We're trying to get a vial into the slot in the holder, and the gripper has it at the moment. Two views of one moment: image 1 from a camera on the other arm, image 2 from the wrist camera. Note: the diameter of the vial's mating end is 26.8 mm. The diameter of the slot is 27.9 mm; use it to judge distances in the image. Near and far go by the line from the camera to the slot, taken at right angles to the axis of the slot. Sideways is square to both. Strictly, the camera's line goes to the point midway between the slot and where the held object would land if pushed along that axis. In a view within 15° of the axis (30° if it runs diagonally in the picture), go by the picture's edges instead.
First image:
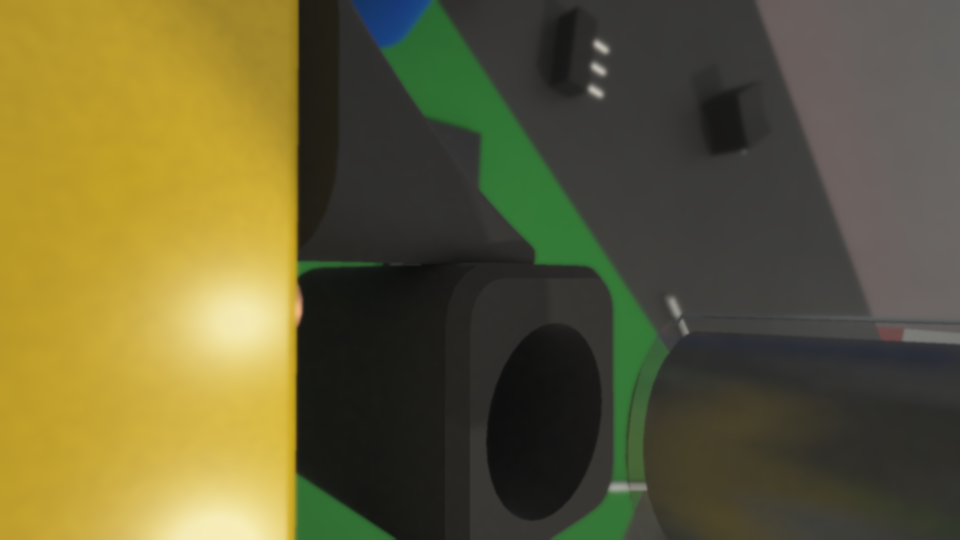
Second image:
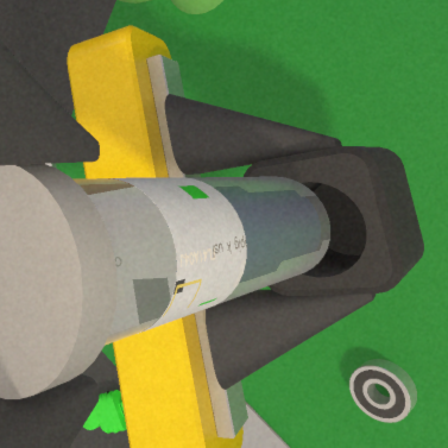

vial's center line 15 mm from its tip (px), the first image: x=848, y=466
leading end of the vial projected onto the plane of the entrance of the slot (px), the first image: x=539, y=399
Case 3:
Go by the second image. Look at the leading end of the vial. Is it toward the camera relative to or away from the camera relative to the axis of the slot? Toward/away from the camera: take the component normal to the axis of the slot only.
away
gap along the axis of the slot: 2.00 cm
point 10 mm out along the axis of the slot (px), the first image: x=614, y=434
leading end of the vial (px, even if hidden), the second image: x=278, y=225
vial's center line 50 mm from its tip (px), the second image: x=188, y=241
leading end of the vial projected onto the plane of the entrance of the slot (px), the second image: x=299, y=219
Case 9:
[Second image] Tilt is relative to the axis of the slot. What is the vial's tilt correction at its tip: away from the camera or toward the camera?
The tip needs 2° away from the camera.
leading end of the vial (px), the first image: x=682, y=432
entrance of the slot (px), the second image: x=312, y=229
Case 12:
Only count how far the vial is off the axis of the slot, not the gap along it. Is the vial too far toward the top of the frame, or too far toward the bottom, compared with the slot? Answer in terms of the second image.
Too far toward the top
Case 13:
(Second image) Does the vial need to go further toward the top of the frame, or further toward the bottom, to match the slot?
Further toward the bottom
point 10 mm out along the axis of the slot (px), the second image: x=302, y=232
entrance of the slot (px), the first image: x=552, y=418
